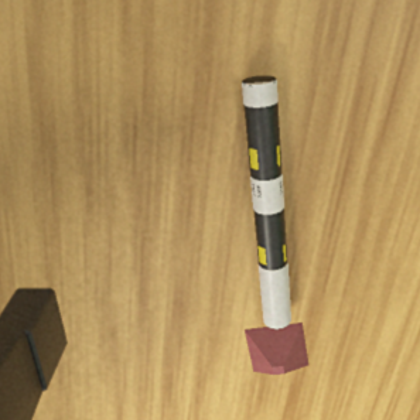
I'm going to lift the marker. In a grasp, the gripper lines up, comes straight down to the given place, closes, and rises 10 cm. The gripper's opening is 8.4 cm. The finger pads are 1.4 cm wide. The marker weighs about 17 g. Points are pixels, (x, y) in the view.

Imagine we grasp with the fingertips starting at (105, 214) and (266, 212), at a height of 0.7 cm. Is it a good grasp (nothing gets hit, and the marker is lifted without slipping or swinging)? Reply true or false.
false
